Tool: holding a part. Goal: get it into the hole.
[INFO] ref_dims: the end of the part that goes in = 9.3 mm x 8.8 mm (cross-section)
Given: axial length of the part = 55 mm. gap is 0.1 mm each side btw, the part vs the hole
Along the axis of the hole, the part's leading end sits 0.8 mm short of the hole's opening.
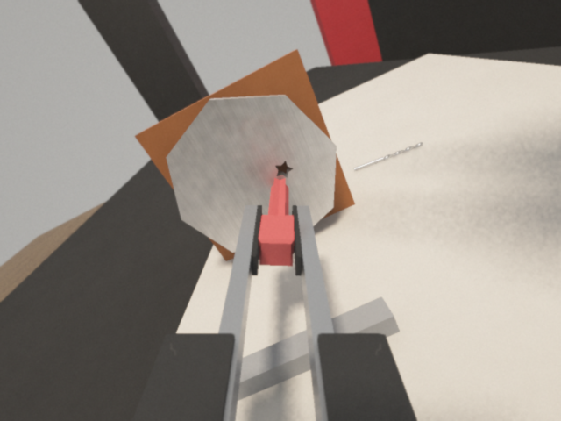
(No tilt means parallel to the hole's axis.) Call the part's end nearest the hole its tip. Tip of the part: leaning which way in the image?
Right

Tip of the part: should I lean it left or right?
Left.

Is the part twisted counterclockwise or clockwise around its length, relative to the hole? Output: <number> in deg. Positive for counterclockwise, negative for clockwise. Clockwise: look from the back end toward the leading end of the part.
-26

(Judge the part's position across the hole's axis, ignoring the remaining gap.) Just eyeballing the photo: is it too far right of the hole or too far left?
It's too far left.

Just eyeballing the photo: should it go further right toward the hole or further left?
It should go further right.

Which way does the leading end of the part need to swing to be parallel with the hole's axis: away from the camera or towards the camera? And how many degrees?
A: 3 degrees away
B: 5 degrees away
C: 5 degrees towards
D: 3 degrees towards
A

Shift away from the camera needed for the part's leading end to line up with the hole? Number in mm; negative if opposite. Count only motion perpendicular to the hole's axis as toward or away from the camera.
-7.1
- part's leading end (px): [279, 184]
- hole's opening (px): [283, 169]
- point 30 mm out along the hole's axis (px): [290, 193]
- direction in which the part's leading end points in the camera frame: [0.02, -0.53, 0.85]
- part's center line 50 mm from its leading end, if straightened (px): [291, 236]
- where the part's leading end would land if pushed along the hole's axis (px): [279, 184]
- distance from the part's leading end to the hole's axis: 8.1 mm
